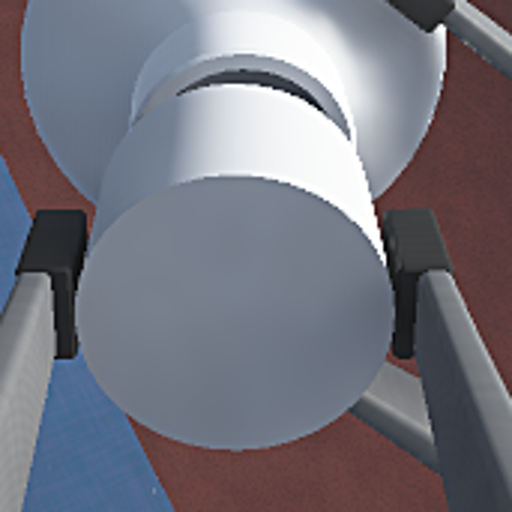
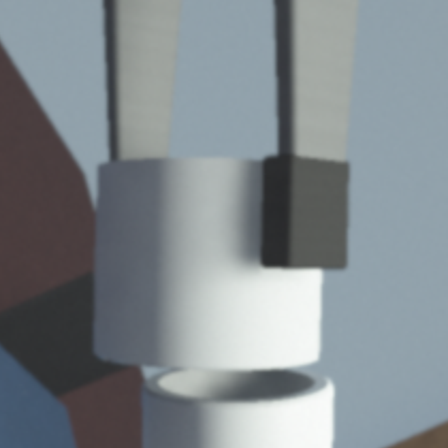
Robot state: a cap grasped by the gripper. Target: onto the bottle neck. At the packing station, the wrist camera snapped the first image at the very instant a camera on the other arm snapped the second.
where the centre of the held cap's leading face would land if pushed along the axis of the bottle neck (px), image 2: (206, 384)
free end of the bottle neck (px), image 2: (237, 381)
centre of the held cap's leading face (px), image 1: (234, 209)
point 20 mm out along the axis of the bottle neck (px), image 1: (249, 227)
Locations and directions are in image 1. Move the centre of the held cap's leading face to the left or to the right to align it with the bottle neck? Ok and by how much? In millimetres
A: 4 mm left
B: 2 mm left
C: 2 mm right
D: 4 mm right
C
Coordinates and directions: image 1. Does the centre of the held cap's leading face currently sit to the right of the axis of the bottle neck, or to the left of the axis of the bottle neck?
left
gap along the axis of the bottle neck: 5 mm
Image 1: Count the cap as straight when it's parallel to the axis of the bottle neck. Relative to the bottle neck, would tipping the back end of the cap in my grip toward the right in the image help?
Yes
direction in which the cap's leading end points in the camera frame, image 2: [-0.02, 1.00, 0.08]
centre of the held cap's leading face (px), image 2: (206, 354)
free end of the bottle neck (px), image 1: (242, 157)
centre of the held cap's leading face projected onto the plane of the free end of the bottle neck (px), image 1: (233, 192)
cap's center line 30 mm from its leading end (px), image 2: (210, 172)
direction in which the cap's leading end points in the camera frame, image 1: [0.00, -0.29, 0.96]
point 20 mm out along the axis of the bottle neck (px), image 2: (237, 263)
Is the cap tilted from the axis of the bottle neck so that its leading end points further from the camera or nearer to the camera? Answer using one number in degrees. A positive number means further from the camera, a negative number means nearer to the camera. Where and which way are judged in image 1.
3
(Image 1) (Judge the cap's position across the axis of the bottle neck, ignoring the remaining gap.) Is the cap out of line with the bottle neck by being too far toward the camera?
No
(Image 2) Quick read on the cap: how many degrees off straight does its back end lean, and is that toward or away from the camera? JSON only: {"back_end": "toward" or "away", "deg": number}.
{"back_end": "away", "deg": 4}
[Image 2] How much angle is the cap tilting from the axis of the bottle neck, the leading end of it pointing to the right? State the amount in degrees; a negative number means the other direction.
-1
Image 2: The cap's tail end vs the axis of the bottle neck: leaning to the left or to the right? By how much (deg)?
right, 1°
